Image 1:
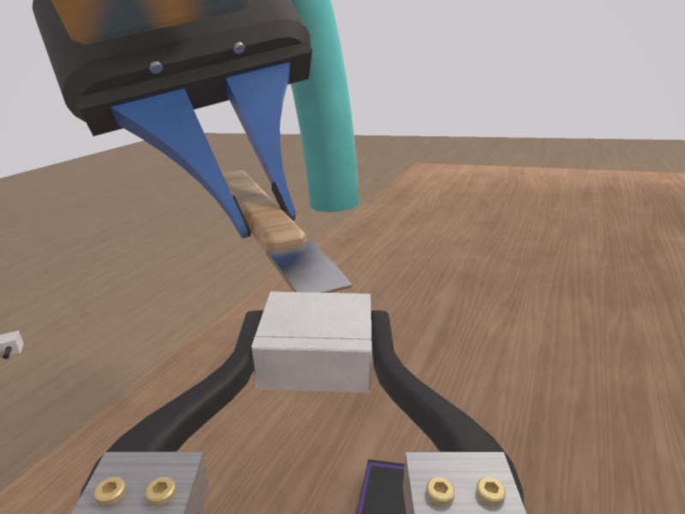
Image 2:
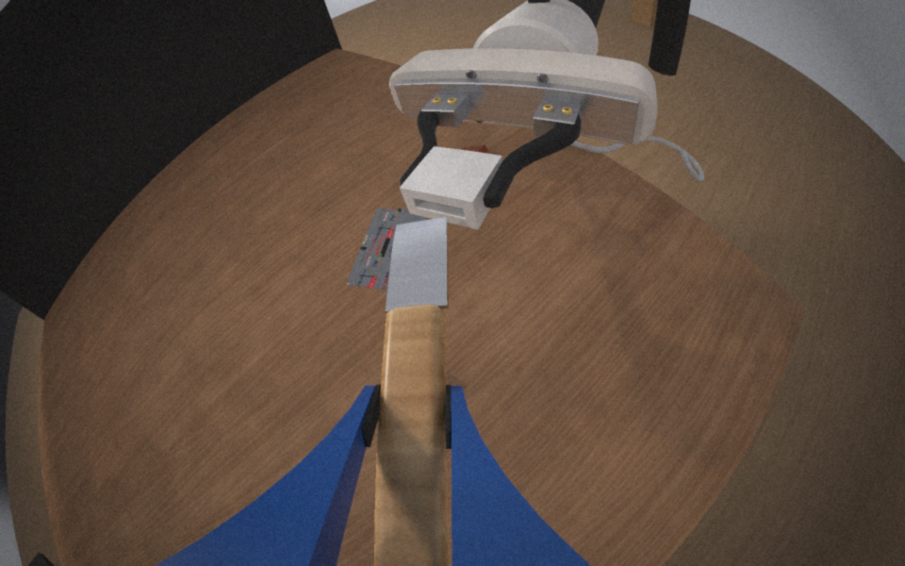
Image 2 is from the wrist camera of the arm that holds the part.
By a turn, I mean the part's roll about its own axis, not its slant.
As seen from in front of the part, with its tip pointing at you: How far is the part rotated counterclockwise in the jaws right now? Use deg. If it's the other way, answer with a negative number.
-10

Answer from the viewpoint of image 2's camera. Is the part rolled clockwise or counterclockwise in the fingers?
Counterclockwise

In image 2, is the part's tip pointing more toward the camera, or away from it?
Away
